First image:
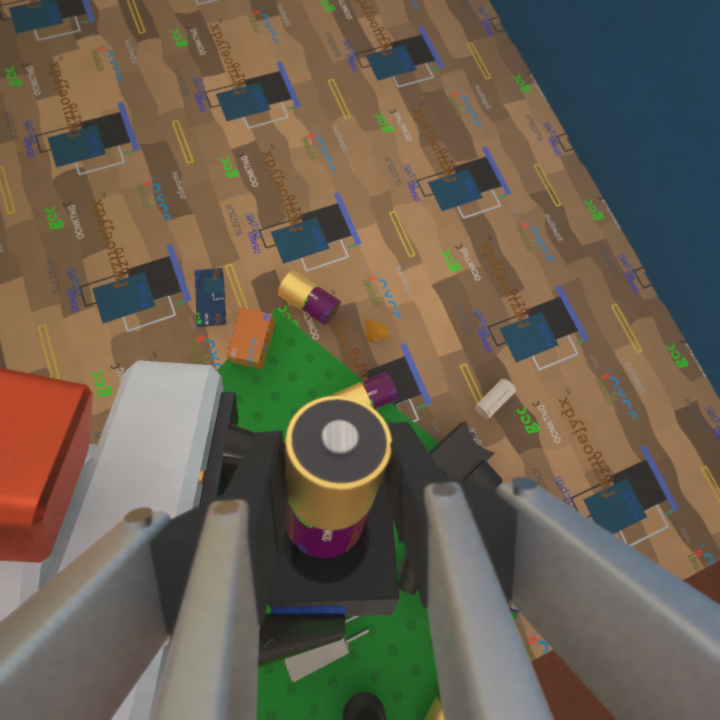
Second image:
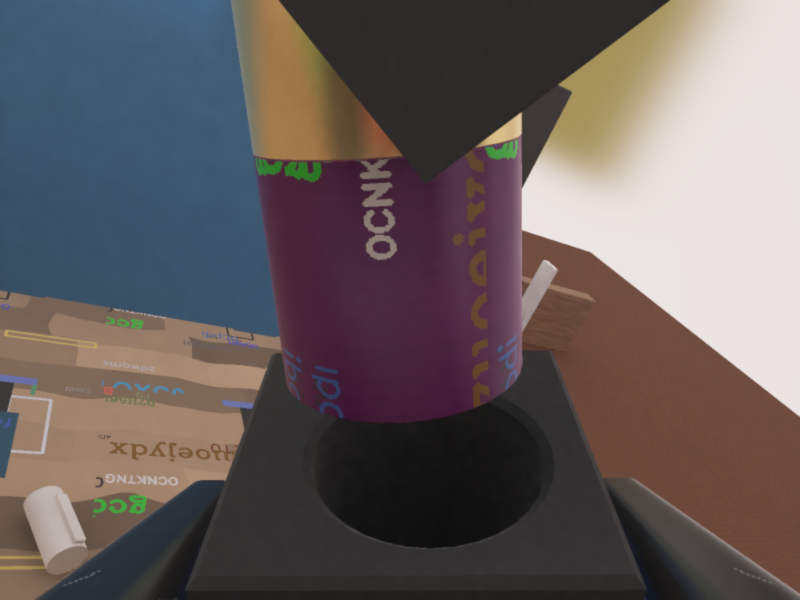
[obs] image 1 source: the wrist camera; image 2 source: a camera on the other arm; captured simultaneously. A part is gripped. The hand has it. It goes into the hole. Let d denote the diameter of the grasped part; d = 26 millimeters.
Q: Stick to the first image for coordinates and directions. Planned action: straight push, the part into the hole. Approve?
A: No. Swing the part's tail end 7° to the left, pivoting on its tip. Shift the part 3 mm nearer to the camera. Then slide it straight in.
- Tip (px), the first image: [324, 517]
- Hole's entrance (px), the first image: [327, 536]
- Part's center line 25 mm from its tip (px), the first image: [331, 483]
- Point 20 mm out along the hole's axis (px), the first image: [324, 517]
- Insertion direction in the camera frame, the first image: [-0.02, 0.61, 0.79]
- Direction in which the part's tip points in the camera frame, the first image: [-0.13, 0.65, 0.75]
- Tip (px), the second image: [403, 364]
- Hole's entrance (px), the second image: [427, 449]
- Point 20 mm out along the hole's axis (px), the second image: [427, 301]
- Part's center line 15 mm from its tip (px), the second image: [393, 233]
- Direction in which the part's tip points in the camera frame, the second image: [0.07, 0.94, 0.34]
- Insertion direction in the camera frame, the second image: [0.02, 0.89, 0.45]
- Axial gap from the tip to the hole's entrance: 12 mm
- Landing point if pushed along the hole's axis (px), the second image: [405, 451]
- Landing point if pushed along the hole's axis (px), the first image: [326, 528]

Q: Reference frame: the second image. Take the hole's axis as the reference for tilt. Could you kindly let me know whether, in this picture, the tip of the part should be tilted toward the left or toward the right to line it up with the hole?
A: The tip should be tilted toward the left.

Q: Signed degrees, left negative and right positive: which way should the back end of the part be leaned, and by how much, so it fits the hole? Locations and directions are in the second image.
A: +3°

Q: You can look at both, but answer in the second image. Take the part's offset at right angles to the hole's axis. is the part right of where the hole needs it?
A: no

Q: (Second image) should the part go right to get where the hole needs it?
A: yes
